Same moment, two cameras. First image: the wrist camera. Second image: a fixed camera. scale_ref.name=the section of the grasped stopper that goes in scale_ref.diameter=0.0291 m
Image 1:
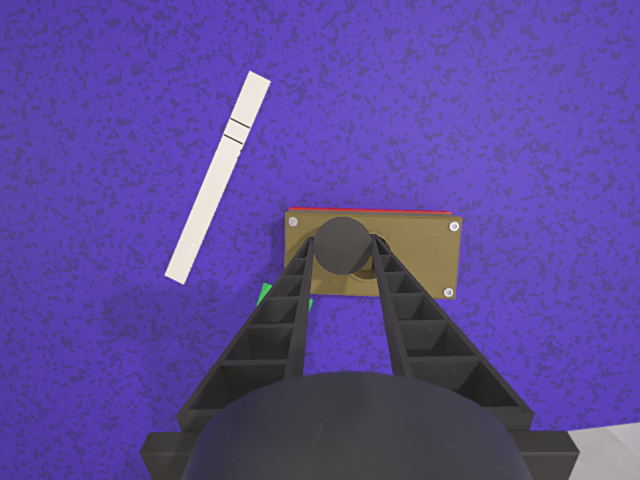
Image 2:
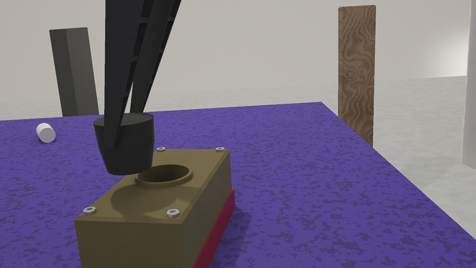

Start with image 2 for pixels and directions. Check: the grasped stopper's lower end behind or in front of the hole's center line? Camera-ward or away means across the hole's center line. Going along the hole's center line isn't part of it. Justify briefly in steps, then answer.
Image 2: leading end at [129, 167], hole at [163, 172]
Image 1: leading end at [342, 238], hole at [368, 256]
Let g be the gap along the axis, d the offset away from image 2's camera, and s the offset to the right in image 2
s ≈ -17.9 mm
In image 2 it looks 4.9 mm out along the axis: 0.94 g + 0.33 d + 0.01 s = 4.9
In image 1 it looks -10.3 mm across the axis (right is positive): 1.0 d = -10.3
Solving: g = 9.0 mm, d = -10.3 mm
Final answer: In front
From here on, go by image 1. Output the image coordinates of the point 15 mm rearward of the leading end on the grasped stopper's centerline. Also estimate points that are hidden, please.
[342, 242]
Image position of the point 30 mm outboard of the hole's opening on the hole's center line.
[372, 267]
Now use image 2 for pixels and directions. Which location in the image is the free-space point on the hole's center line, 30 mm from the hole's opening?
[158, 121]
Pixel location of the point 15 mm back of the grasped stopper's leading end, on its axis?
[126, 140]
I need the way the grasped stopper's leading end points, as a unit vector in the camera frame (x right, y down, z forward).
[0.05, 0.97, 0.25]
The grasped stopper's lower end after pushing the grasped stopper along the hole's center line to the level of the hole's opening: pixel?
[131, 183]
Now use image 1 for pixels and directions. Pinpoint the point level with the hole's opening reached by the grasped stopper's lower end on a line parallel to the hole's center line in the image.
[342, 236]
